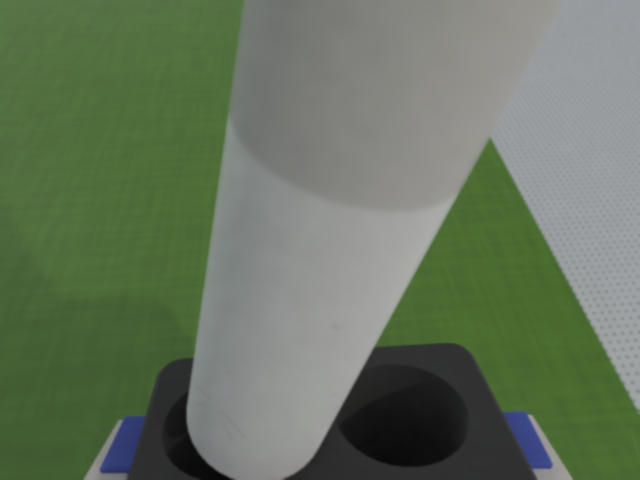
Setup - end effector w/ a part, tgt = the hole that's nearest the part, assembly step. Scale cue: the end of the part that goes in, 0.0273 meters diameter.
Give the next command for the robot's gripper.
Swing the part's tail end 11° to the left and 18° away from the viewer, pivoting on its tip. Move the part 5 mm to the left and 4 mm away from the viewer. Then guide it straight in.

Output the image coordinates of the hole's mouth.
(232,421)

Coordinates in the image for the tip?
(257,413)

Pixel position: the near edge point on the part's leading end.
(261,477)

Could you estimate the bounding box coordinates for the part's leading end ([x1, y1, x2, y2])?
[193, 360, 317, 476]

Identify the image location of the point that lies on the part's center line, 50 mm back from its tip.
(317,233)

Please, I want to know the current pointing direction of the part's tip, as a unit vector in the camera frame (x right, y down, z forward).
[-0.24, 0.71, 0.66]

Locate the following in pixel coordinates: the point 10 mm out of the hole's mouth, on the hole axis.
(227,385)

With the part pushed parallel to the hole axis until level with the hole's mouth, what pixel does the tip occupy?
(258,431)

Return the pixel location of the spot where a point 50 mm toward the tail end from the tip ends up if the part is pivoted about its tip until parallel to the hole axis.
(235,177)

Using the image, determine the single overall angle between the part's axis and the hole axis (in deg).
21°
